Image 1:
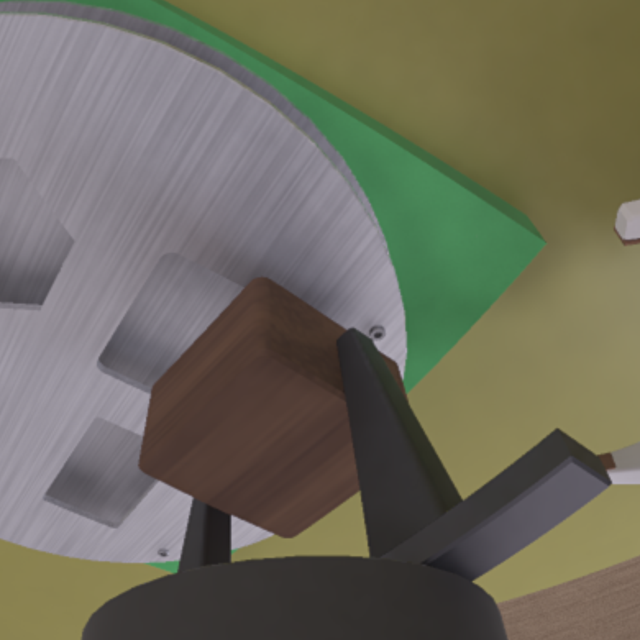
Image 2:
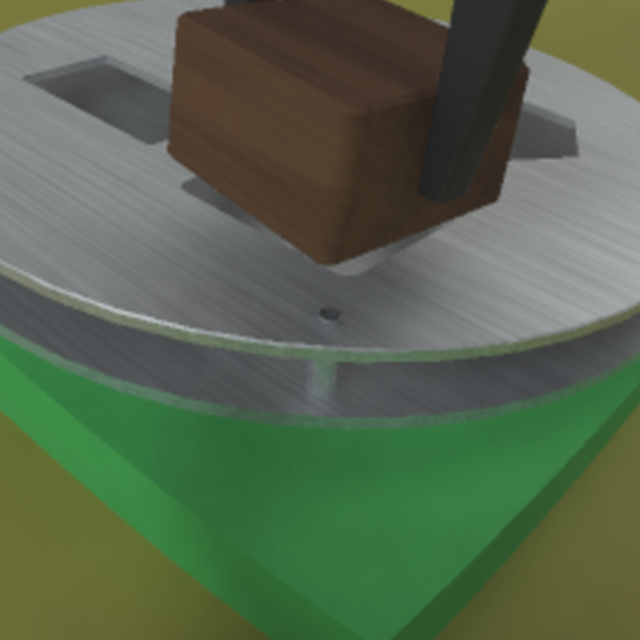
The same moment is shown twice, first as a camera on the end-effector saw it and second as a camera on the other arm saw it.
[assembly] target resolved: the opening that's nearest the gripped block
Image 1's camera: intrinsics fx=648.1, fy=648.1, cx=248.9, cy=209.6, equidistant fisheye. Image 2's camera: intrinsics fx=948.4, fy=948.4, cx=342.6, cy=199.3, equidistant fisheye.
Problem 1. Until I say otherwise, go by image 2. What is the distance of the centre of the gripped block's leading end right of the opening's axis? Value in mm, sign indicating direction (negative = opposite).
-0.3
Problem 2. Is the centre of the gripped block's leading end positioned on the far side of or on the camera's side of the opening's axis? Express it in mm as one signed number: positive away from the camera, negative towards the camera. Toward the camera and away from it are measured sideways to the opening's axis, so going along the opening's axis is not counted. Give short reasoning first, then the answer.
Image 2: leading end at [333, 177], opening at [333, 194]
Image 1: leading end at [274, 379], opening at [204, 350]
Let g be the gap along the axis, d the offset away from image 2's camera, and s the offset to the right in image 2
s ≈ -0.3 mm
In image 2 it looks 3.0 mm out along the axis: 0.89 g + 0.45 d = 3.0
In image 1 it looks 17.9 mm across the axis (right is positive): -0.97 d - 0.23 s = 17.9
Solving: g = 12.7 mm, d = -18.4 mm
=> -18.4
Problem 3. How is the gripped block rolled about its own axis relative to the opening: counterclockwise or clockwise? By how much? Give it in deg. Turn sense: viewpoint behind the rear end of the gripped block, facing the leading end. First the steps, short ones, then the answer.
Across its leading end, its midline runs from [259, 131] to [420, 232]
Matched to the opening, that would run from [249, 134] to [429, 227]
So it's rolled about 7° clockwise
=> 7° clockwise
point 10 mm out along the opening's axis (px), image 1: [201, 375]
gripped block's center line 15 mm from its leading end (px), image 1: [276, 421]
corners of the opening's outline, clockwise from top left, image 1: [166, 247], [326, 328], [236, 431], [92, 367]
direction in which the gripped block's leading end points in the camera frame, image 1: [0.00, -0.44, 0.90]
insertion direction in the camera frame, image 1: [0.02, -0.47, 0.88]
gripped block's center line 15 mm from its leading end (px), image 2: [345, 102]
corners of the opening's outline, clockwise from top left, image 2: [174, 185], [321, 131], [485, 203], [348, 280]
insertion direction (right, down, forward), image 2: [-0.11, 0.88, 0.45]
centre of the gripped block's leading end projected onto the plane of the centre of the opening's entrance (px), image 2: [326, 237]
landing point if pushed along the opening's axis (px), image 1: [273, 346]
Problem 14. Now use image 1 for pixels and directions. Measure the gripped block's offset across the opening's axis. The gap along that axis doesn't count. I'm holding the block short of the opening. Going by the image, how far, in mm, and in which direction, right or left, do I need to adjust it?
18.2 mm, left
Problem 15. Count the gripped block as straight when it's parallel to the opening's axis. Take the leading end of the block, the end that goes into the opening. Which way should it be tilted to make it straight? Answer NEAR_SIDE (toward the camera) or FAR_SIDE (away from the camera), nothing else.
NEAR_SIDE
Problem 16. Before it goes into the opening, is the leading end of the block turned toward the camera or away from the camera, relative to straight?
away
